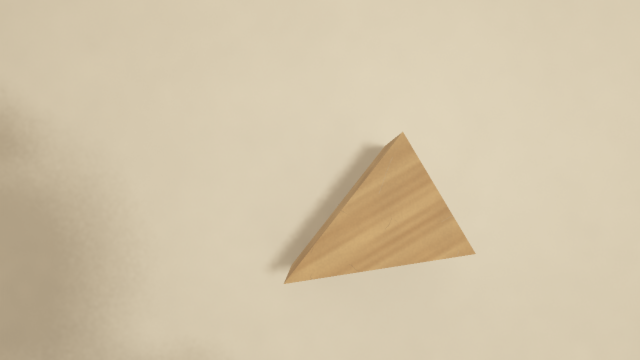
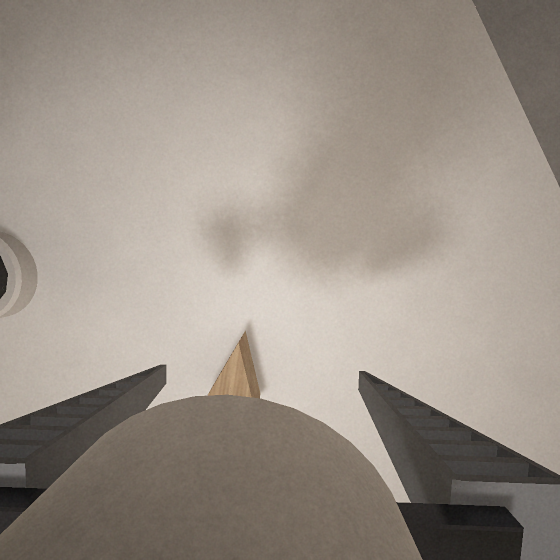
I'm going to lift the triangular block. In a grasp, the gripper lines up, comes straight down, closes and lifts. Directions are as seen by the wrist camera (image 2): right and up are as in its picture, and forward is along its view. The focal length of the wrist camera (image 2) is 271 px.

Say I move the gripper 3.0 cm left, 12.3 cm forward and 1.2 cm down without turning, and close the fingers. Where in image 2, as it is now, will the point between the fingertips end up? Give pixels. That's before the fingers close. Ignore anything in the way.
[239, 344]

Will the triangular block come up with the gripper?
Yes.

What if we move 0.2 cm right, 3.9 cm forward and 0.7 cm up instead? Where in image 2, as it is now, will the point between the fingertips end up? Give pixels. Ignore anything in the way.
[268, 346]

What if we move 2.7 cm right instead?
[314, 377]

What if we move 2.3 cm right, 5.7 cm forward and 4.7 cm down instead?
[298, 413]

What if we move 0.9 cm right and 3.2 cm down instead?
[279, 438]

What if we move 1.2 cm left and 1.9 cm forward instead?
[243, 365]

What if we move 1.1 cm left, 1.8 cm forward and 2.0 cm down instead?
[246, 400]

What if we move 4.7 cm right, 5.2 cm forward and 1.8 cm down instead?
[331, 376]

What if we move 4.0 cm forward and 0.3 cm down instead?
[266, 360]
